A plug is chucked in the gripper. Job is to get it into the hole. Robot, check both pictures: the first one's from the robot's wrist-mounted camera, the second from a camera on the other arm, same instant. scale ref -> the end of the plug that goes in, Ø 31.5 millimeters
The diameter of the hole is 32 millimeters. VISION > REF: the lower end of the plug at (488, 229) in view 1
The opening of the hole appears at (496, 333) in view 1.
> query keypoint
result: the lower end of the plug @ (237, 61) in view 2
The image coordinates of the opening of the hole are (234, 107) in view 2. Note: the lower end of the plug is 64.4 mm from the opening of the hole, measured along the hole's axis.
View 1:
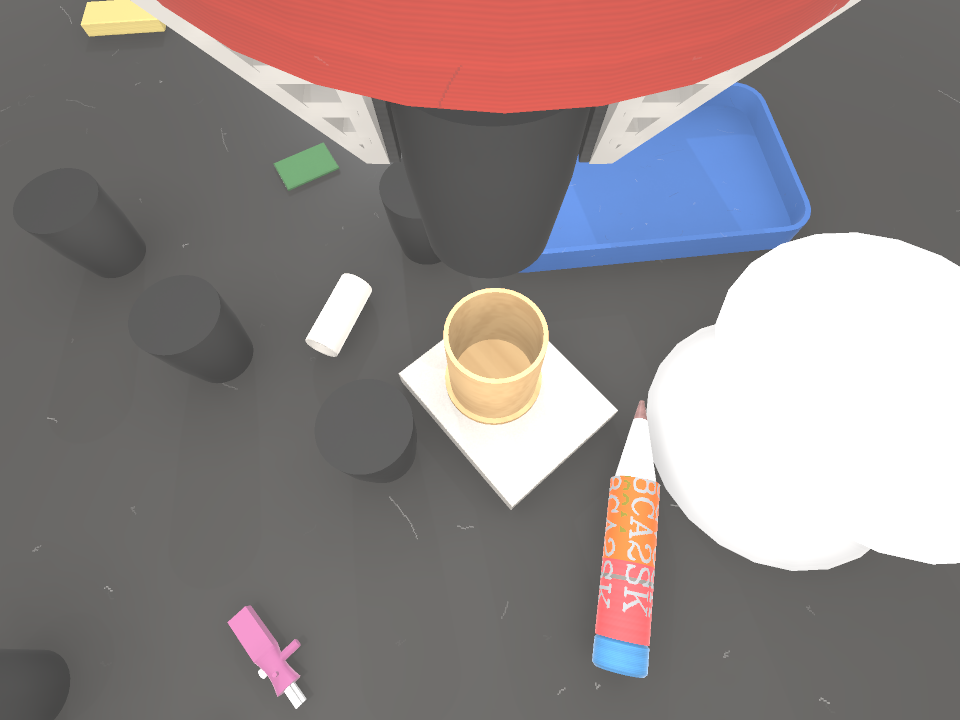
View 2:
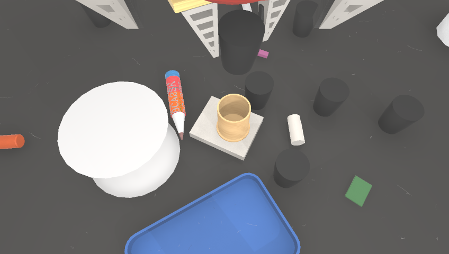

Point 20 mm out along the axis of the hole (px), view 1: (497, 305)
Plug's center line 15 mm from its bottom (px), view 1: (489, 176)
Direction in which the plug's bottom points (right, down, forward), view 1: [0.00, 0.47, 0.88]
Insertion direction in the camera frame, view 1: [0.00, 0.39, 0.92]
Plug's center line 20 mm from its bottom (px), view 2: (239, 46)
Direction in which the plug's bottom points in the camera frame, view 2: [-0.03, 0.39, 0.92]
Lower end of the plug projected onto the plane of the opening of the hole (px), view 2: (235, 103)
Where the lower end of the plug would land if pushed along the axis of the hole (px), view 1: (485, 346)
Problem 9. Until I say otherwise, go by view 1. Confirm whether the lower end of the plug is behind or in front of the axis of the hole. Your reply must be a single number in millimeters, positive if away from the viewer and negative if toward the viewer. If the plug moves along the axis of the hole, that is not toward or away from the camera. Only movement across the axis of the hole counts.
-5
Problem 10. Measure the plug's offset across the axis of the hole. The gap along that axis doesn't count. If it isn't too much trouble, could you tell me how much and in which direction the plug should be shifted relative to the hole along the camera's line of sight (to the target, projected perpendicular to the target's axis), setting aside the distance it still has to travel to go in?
5 mm away from the camera
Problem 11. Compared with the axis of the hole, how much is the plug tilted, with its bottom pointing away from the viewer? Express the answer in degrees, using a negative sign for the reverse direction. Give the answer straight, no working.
-5
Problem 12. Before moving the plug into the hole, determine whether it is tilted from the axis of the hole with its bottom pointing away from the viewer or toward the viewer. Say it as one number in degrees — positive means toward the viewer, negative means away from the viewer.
5
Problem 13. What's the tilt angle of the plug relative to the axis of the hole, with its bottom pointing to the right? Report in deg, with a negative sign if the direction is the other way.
0
